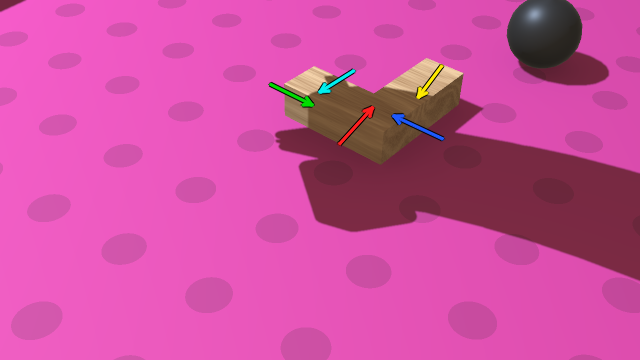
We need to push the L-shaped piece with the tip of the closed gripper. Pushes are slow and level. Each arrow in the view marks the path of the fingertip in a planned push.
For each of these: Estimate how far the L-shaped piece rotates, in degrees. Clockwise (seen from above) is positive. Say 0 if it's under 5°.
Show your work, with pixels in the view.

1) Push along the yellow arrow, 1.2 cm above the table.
Center of mass: (377, 107)
Path: (441, 65) to (418, 96)
Looking along the push, its line passes 1.9 cm left of the center of mass.
Pushing on the left turns it clockwise.
Answer: 14
